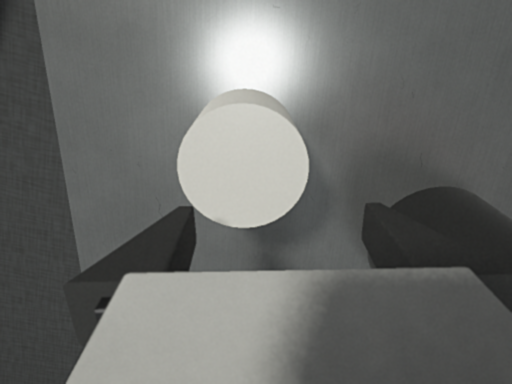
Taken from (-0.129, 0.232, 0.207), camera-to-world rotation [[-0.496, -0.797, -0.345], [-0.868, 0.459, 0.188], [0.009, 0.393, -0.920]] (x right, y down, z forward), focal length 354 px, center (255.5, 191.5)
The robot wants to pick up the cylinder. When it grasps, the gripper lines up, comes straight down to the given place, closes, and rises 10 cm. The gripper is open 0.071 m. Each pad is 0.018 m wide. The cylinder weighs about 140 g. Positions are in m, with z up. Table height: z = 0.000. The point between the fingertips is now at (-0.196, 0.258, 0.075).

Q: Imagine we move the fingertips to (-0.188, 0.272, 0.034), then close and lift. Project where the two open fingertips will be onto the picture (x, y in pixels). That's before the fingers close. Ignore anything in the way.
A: (175, 187) and (309, 185)

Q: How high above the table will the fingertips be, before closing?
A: 0.034 m

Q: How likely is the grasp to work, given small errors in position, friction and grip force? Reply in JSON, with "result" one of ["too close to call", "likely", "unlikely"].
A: {"result": "likely"}

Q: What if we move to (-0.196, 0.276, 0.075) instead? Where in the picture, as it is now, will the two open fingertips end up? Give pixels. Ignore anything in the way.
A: (161, 242) and (325, 239)

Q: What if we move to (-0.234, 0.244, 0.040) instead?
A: (265, 235) and (396, 233)
